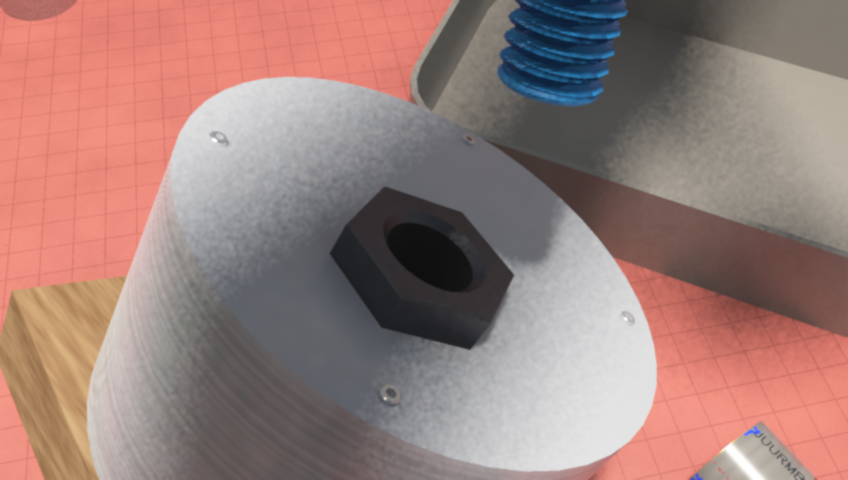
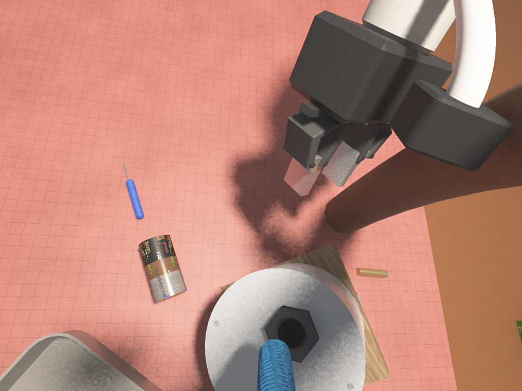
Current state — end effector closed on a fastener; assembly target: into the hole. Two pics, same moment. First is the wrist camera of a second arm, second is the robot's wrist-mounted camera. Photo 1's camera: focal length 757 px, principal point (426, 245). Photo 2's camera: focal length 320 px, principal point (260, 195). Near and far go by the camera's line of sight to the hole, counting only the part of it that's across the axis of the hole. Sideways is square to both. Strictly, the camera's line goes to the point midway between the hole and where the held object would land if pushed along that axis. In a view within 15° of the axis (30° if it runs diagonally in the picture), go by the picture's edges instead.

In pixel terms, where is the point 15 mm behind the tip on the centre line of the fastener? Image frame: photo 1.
(569, 4)
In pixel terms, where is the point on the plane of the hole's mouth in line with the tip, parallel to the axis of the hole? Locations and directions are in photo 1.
(437, 248)
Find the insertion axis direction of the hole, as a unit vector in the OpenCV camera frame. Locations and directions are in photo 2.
[0.30, 0.15, 0.94]
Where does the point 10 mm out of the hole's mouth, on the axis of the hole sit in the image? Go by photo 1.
(458, 215)
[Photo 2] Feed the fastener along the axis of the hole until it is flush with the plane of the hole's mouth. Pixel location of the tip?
(289, 335)
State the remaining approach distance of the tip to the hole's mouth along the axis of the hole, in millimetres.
42.9 mm
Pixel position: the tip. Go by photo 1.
(547, 85)
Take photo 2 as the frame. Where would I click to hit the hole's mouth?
(290, 334)
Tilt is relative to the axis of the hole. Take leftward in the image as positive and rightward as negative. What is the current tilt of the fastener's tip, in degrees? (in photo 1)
-18°
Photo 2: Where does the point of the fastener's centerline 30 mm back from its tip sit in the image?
(275, 382)
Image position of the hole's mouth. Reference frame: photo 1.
(435, 249)
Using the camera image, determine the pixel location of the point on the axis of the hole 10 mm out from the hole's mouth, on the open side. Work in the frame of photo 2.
(287, 338)
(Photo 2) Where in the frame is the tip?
(274, 354)
